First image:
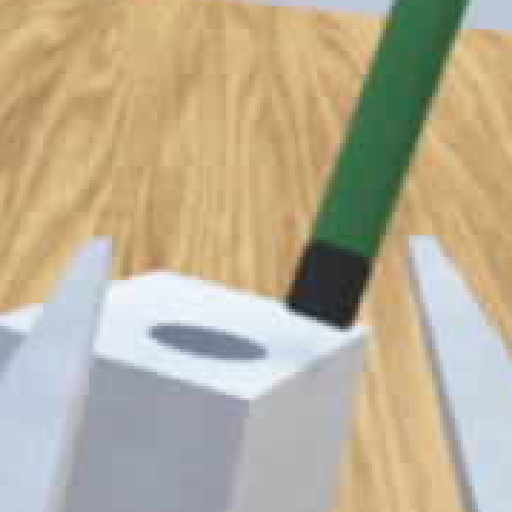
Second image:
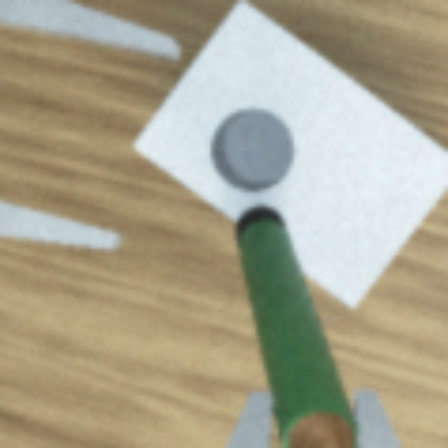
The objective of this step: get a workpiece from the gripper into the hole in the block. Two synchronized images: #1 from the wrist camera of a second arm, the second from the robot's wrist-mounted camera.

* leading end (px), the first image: [315, 321]
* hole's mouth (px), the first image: [207, 341]
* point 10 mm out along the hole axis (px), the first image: [219, 281]
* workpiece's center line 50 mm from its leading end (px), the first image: [418, 35]
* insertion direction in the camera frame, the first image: [-0.19, 0.97, 0.17]
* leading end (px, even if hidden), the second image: [260, 228]
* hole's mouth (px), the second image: [252, 149]
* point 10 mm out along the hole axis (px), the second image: [249, 151]
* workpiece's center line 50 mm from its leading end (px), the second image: [283, 309]
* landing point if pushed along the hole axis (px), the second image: [261, 226]
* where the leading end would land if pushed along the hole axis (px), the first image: [309, 350]
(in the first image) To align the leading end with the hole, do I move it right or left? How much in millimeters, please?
left, 16 mm
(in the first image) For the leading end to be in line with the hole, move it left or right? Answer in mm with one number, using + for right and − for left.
-16
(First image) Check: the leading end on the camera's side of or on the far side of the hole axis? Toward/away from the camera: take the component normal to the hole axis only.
far side
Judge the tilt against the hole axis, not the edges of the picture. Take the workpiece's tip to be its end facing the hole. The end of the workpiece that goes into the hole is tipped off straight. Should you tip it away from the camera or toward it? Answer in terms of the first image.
away
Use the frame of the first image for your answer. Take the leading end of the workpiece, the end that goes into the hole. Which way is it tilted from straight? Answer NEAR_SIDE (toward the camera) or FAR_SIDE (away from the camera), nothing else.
NEAR_SIDE
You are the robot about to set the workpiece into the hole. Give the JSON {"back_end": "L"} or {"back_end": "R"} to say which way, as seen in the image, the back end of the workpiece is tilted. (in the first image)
{"back_end": "R"}
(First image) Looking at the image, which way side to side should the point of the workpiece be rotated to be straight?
Right
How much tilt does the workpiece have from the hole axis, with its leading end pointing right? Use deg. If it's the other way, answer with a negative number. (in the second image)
-9
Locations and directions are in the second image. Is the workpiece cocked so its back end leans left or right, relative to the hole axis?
right
